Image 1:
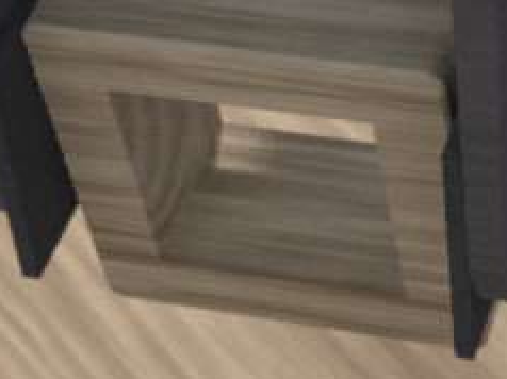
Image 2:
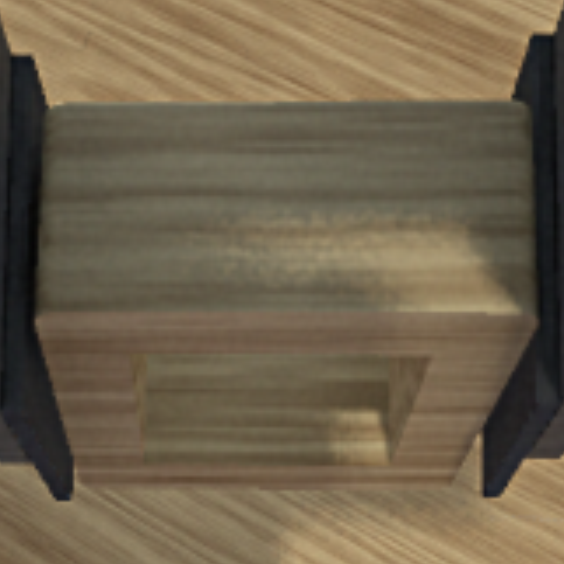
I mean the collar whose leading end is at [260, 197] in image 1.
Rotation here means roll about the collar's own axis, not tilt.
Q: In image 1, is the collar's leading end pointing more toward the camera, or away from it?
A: toward

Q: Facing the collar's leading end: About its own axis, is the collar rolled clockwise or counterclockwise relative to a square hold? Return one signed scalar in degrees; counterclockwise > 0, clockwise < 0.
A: 3

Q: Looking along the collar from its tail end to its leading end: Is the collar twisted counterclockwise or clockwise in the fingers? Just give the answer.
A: clockwise

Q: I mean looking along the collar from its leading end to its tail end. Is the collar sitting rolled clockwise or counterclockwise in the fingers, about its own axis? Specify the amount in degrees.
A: counterclockwise, 3 deg

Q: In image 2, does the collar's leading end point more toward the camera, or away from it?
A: away
